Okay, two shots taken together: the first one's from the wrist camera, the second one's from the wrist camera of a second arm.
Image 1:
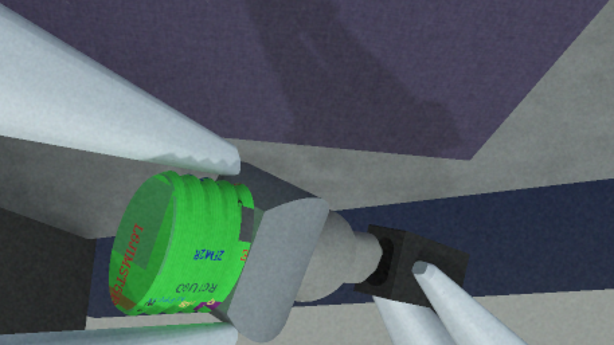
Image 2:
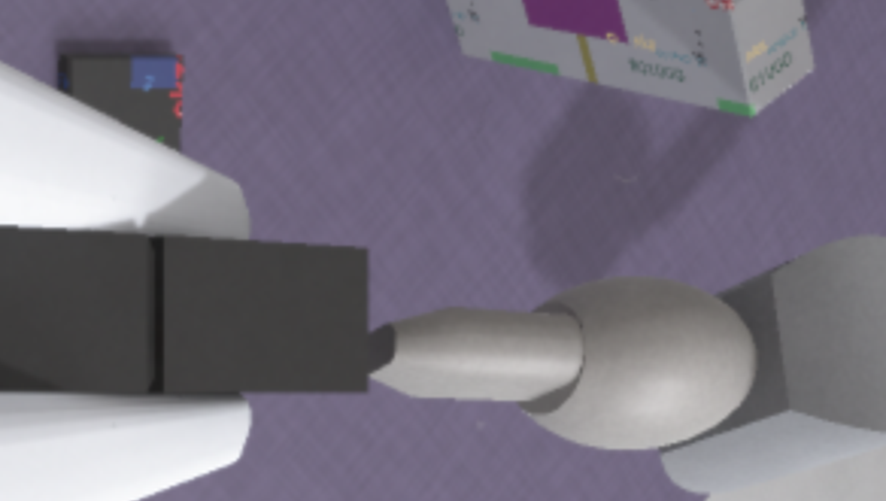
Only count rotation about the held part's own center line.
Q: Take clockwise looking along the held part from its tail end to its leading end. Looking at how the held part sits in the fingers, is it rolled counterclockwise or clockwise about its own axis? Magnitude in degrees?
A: Clockwise, 24.5 degrees

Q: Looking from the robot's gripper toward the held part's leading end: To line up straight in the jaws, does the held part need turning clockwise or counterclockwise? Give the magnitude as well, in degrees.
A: Counterclockwise, 24.5 degrees
